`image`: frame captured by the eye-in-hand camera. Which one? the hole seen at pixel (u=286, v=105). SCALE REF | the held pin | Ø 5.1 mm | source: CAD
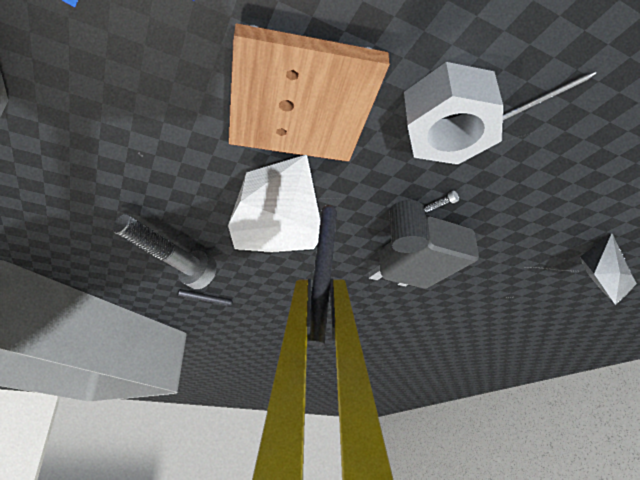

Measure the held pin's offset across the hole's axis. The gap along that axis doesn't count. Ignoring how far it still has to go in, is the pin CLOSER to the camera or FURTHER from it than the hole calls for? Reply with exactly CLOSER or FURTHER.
CLOSER
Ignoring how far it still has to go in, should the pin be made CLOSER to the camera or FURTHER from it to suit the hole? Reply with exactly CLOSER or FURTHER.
FURTHER
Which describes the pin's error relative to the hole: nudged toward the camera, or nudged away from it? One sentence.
It's nudged toward the camera.
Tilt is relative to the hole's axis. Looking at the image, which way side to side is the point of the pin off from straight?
Right
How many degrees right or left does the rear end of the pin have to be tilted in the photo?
5° right.
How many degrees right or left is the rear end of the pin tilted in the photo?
5° left.
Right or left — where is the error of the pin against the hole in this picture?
Right
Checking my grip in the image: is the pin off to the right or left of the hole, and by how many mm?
Right, 15.4 mm
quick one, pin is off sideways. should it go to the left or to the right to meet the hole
to the left
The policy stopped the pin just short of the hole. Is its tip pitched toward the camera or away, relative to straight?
Its tip is pitched toward the camera.
